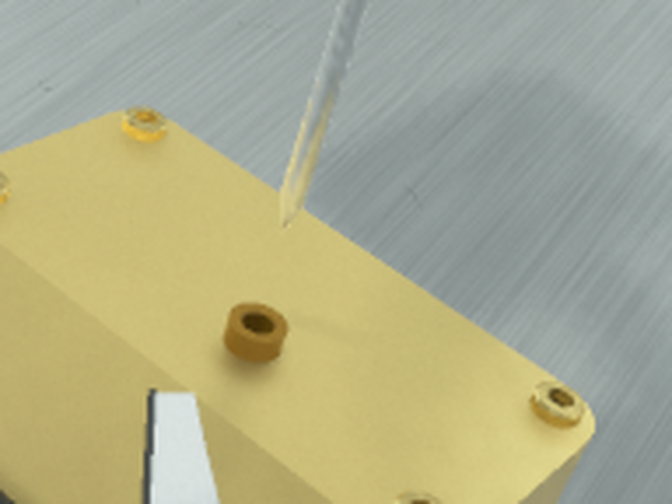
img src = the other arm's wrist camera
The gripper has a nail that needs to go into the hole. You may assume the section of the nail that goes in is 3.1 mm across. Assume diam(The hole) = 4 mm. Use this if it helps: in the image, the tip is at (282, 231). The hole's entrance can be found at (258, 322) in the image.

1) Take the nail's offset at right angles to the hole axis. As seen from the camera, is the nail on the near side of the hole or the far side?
far
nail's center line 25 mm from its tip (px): (339, 49)
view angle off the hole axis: 53 degrees
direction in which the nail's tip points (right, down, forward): [-0.22, 0.78, 0.58]
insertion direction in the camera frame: [-0.22, 0.78, 0.58]
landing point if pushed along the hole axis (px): (264, 287)
